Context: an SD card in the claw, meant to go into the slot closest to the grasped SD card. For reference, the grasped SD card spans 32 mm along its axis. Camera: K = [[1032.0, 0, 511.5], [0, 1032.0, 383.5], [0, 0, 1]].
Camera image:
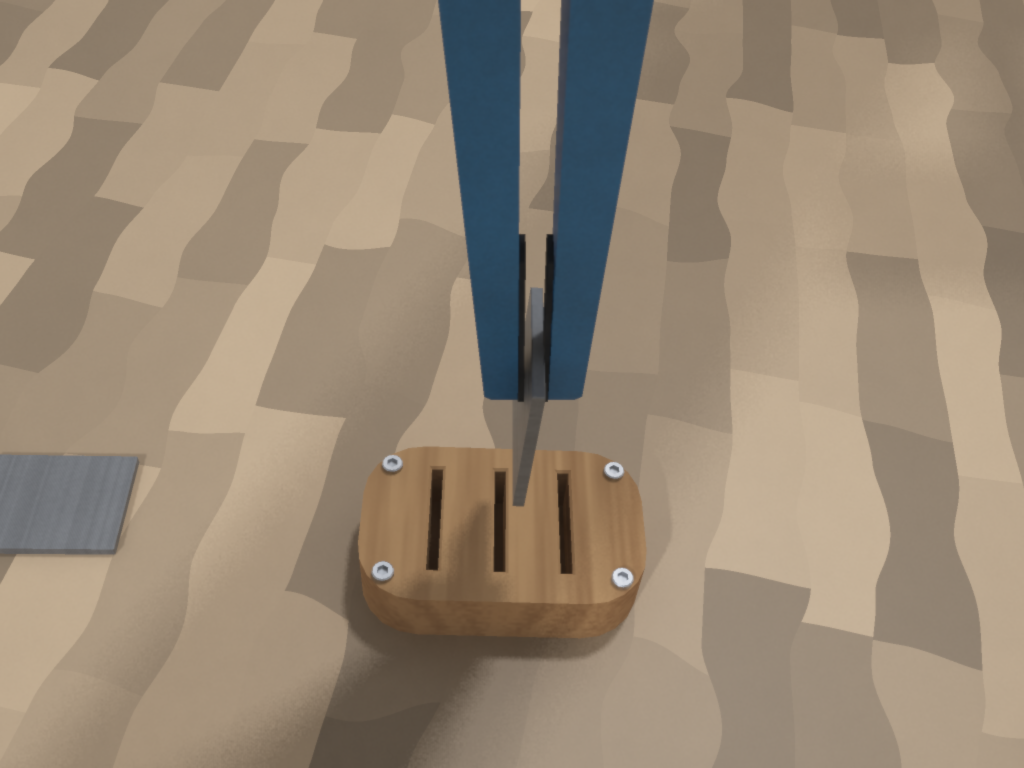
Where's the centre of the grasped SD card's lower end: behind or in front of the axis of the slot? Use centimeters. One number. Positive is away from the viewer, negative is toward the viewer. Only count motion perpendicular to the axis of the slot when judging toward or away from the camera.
0.0

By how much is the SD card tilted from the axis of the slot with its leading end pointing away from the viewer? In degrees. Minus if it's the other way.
1

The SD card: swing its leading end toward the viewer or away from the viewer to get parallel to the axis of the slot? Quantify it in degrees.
1° toward

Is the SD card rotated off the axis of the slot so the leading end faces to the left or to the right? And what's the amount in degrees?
2° left

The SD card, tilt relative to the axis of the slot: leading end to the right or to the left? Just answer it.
Left
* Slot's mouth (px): x=500, y=518
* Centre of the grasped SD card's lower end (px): x=517, y=452
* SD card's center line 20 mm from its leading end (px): x=529, y=385
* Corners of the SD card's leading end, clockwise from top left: x=512, y=401, x=523, y=401, x=523, y=507, x=512, y=506
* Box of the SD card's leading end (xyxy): [512, 401, 523, 507]
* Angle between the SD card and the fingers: 6°
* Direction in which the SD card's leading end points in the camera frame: [-0.10, 0.62, 0.78]
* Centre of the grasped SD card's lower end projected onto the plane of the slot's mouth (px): x=510, y=520
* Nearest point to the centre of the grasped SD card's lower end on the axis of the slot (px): x=505, y=449
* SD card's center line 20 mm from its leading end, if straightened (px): x=524, y=383
